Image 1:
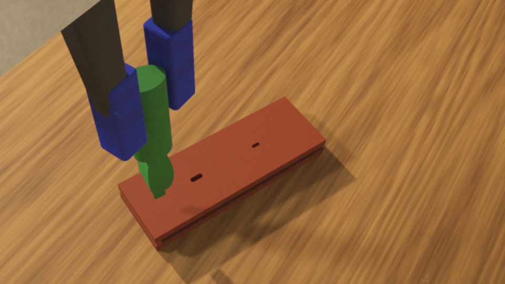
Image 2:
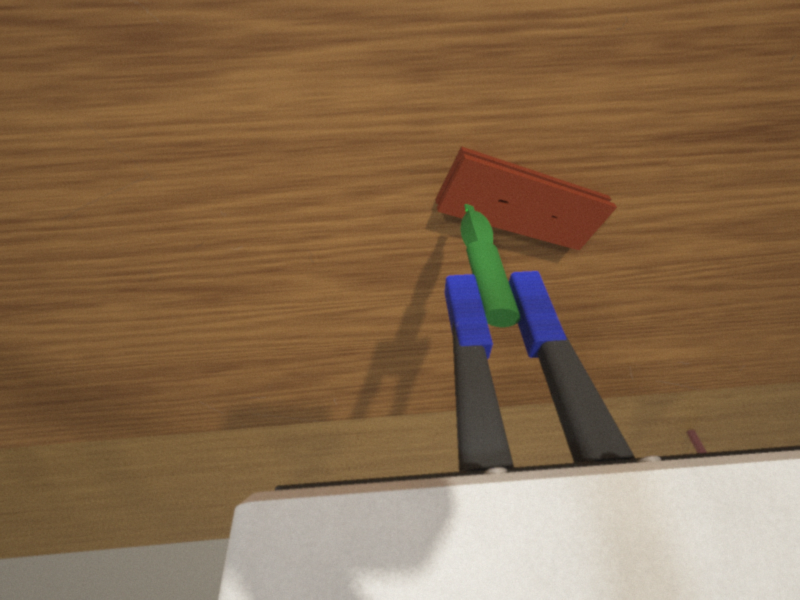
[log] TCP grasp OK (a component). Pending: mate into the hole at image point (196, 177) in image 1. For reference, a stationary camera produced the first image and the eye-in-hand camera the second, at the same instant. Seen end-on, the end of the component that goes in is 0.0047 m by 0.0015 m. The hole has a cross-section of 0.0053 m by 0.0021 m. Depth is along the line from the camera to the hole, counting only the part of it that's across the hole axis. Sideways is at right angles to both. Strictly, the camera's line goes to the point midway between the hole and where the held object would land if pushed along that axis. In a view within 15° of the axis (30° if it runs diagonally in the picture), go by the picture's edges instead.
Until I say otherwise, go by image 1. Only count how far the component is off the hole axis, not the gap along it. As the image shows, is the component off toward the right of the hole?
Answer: No

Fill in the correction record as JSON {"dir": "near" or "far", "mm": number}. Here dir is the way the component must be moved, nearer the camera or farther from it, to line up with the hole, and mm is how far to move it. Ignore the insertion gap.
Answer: {"dir": "far", "mm": 10}

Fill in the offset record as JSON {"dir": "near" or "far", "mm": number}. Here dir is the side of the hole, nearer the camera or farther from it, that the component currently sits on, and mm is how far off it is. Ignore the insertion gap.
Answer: {"dir": "near", "mm": 10}

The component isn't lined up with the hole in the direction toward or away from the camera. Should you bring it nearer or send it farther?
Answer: Farther

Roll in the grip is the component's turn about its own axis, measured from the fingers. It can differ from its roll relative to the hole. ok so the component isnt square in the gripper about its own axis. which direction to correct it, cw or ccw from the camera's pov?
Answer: ccw

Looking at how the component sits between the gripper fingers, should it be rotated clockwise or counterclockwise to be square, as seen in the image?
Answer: Counterclockwise
